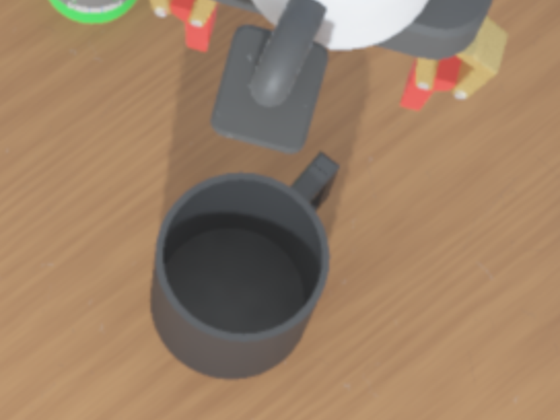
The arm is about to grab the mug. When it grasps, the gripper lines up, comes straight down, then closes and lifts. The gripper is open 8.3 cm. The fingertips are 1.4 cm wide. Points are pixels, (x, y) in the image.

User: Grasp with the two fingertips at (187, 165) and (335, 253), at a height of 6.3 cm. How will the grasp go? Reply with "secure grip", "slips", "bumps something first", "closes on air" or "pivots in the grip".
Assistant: secure grip
